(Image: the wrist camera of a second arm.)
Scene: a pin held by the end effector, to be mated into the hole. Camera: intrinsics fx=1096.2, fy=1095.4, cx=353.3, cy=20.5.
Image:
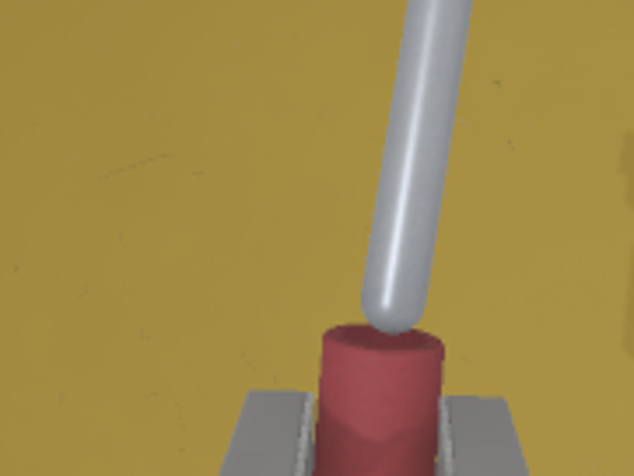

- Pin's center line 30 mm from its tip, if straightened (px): (408, 63)
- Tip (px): (387, 332)
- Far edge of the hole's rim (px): (384, 327)
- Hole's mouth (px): (383, 337)
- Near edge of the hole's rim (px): (383, 347)
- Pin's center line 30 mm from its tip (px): (429, 66)
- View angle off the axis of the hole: 77°
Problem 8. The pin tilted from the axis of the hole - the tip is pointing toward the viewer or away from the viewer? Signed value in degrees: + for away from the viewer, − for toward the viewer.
-4
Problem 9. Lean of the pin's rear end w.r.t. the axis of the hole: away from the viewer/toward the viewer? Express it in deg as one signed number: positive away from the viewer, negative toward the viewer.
4
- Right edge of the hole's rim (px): (427, 341)
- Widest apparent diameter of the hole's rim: 87 px
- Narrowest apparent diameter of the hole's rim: 21 px
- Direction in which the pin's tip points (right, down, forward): [-0.16, 0.98, -0.10]
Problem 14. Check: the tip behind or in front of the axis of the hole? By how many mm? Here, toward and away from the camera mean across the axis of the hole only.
Behind, 1.4 mm
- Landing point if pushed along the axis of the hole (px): (387, 334)
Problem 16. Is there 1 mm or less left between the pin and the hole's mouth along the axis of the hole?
Yes
